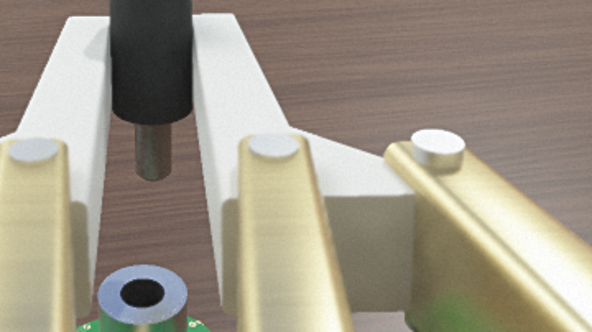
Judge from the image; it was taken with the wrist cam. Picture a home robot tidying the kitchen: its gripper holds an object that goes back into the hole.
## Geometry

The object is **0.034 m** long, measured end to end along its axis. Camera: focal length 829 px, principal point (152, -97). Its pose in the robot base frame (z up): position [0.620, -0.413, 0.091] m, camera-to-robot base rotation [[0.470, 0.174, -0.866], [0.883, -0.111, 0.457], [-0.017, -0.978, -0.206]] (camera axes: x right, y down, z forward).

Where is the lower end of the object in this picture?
(153, 174)

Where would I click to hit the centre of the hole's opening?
(142, 293)

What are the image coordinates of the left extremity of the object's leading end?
(141, 174)

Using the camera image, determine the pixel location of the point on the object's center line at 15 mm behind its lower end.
(152, 80)

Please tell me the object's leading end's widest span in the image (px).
26

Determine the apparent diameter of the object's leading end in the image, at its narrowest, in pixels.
13

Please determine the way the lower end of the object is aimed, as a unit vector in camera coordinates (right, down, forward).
[0.02, 0.98, 0.21]

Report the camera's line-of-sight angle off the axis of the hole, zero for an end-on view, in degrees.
52.9

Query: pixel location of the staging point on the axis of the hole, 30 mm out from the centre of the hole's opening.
(138, 92)

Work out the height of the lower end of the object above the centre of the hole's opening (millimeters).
11.4

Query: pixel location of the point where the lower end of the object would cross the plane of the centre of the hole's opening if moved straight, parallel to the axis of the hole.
(155, 242)

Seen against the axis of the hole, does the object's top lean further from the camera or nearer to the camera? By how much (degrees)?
0.0°

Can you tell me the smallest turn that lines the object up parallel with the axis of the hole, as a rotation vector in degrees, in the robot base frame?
[0, 0, 0]

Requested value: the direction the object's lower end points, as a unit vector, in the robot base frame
[0.00, 0.00, -1.00]

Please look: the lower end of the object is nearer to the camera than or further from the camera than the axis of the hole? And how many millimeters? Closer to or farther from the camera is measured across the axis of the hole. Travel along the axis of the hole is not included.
11.4 mm further

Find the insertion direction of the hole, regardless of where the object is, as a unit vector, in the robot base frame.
[0.00, 0.00, -1.00]

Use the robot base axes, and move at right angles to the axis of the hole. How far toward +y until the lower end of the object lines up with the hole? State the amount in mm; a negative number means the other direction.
-7.0
